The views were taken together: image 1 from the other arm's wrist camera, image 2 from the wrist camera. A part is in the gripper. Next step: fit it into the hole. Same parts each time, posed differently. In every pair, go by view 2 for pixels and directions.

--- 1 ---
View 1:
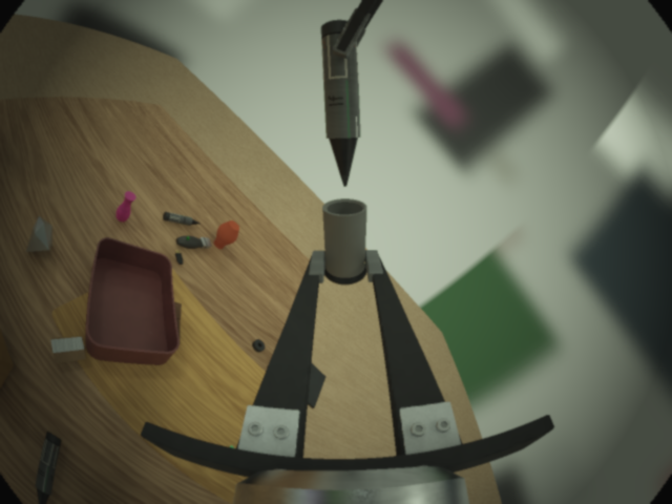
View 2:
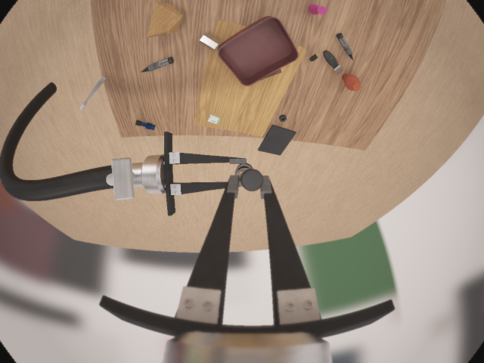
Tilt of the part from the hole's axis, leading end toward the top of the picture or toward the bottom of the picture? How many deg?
down, 1°

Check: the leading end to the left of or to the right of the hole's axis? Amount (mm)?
left, 2 mm

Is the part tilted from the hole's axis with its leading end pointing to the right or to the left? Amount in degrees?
left, 7°

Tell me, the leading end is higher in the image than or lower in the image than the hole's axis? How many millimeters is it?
0 mm
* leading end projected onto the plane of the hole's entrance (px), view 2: [242, 173]

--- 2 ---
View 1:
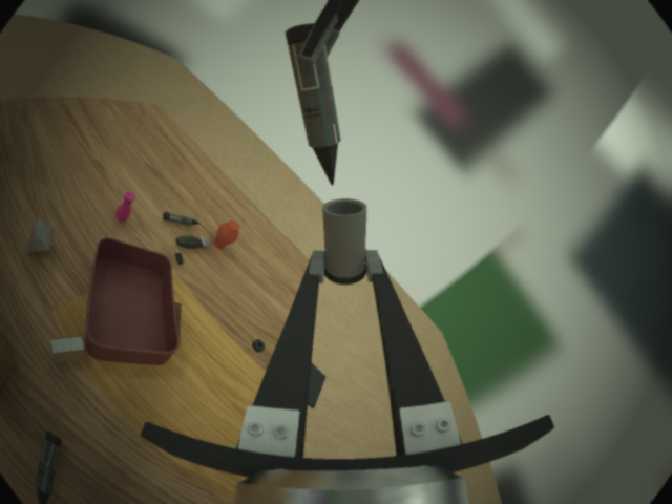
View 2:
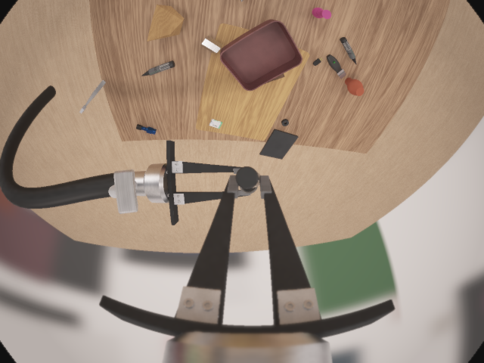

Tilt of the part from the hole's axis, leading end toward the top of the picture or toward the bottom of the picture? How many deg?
down, 7°

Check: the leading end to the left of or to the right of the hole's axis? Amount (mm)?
right, 9 mm

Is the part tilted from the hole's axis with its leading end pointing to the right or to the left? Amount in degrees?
right, 7°

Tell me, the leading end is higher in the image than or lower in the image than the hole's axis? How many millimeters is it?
higher, 7 mm
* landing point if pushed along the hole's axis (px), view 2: [255, 179]

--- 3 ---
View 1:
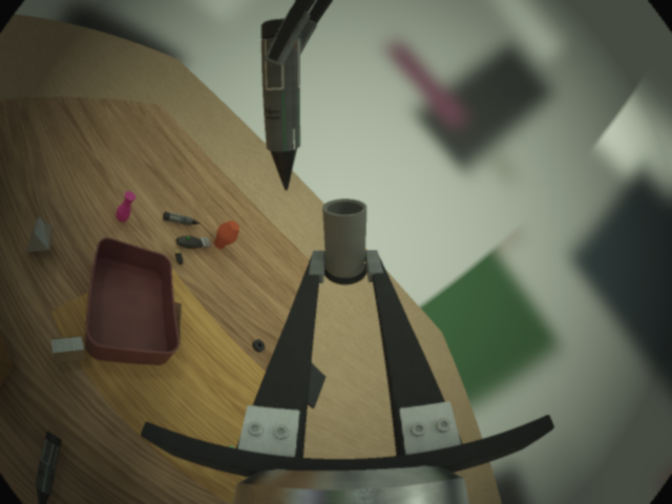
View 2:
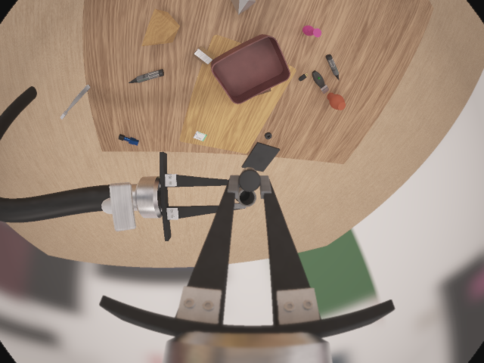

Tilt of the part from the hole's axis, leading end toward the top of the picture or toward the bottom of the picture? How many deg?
up, 4°

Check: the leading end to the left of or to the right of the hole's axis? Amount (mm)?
0 mm

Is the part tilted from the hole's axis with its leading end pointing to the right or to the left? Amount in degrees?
right, 9°

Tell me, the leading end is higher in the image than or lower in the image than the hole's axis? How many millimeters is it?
higher, 31 mm
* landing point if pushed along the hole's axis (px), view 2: [247, 173]
